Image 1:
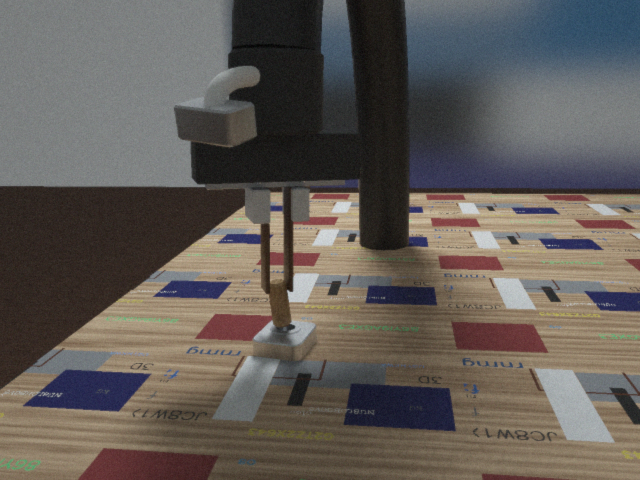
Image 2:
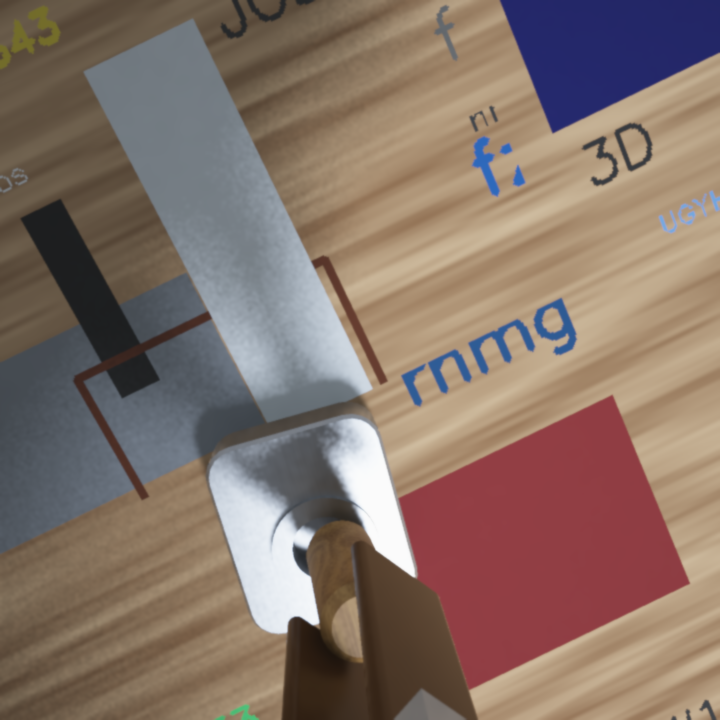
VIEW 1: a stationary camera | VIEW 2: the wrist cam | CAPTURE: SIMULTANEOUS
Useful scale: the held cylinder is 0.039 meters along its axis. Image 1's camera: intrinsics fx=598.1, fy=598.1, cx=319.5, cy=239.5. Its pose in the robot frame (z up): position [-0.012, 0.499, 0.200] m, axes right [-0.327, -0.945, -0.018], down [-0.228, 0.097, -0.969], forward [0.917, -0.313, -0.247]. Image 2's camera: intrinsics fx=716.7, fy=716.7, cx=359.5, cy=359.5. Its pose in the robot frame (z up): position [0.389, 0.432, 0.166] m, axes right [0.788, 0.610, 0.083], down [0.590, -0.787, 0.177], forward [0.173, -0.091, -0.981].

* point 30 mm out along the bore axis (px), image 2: (331, 615)

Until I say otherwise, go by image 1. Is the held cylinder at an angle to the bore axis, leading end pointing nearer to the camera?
no

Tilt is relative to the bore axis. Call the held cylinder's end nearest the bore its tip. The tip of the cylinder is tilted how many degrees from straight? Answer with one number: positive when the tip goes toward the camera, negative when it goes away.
-2°

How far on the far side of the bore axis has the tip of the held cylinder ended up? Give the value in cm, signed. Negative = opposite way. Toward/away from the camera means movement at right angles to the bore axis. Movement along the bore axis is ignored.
0.2

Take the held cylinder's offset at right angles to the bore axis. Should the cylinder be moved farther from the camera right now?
No
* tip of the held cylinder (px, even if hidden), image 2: (339, 550)
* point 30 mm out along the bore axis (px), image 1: (284, 293)
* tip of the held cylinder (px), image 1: (282, 324)
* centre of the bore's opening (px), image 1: (285, 327)
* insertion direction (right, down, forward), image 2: [-0.08, -0.18, 0.98]
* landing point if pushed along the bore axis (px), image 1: (282, 326)
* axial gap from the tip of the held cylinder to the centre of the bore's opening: 0.2 cm
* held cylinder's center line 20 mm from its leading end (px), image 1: (279, 302)
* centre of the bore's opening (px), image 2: (326, 548)

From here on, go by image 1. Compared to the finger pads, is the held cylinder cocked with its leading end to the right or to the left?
right
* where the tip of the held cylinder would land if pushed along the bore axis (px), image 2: (339, 547)

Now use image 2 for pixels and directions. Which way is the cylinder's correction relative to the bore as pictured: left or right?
Left

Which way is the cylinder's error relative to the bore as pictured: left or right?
Right
